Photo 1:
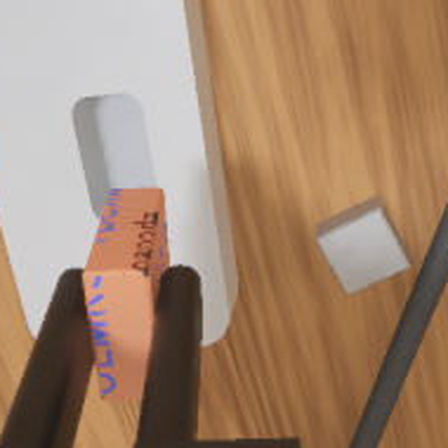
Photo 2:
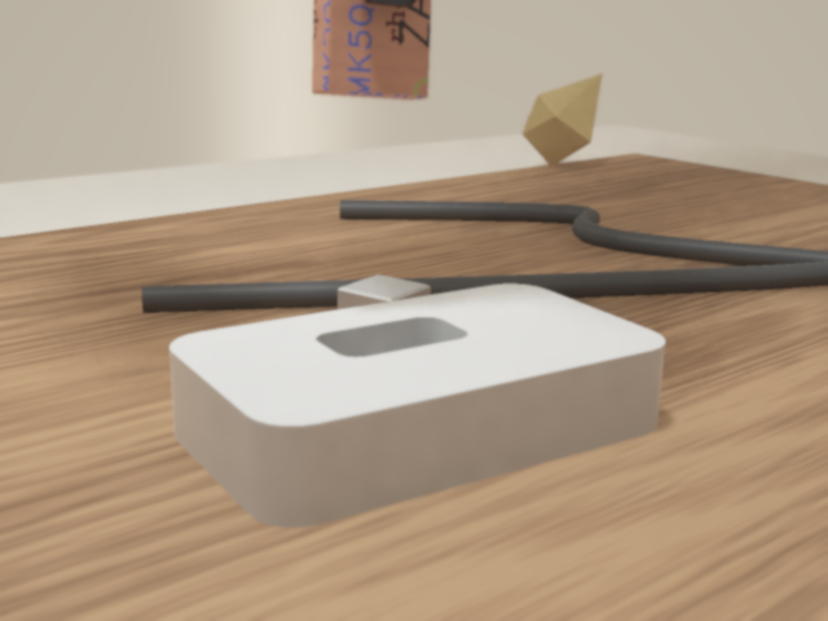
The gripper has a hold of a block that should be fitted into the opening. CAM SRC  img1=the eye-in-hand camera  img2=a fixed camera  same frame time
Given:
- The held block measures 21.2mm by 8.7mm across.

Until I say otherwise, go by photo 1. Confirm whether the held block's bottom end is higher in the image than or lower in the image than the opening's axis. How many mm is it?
1.6 mm lower

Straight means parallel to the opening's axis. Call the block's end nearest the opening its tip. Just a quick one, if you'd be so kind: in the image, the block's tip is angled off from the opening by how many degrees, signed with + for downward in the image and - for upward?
-5°

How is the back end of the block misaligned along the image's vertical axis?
Tilted down

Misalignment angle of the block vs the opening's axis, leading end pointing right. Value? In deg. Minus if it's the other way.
-8

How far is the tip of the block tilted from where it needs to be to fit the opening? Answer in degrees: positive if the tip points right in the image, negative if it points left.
-8°

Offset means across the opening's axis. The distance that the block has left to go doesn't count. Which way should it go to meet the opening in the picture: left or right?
Left

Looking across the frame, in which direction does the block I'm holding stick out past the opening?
To the right.

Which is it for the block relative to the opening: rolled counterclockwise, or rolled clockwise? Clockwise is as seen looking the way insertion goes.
Clockwise

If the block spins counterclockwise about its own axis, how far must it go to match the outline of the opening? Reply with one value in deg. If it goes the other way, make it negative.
6
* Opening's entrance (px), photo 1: [116, 161]
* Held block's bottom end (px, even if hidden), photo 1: [142, 246]
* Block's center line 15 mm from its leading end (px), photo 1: [133, 291]
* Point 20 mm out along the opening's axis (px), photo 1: [89, 190]
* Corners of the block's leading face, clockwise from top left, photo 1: [112, 190], [161, 189], [170, 298], [125, 300]
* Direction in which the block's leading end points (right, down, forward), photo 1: [-0.01, -0.54, 0.84]
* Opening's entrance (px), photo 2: [392, 335]
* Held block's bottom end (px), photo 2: [370, 96]
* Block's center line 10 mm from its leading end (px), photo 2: [371, 43]
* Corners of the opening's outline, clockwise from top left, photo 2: [308, 335], [432, 314], [476, 336], [347, 360]
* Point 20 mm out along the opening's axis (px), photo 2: [394, 233]
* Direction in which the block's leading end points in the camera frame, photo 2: [-0.03, 0.99, 0.14]
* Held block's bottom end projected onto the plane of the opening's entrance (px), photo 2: [368, 311]
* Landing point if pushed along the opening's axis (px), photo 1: [190, 171]

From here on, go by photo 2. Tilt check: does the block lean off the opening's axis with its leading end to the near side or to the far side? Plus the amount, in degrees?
9° to the near side

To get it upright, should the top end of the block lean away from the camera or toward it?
toward
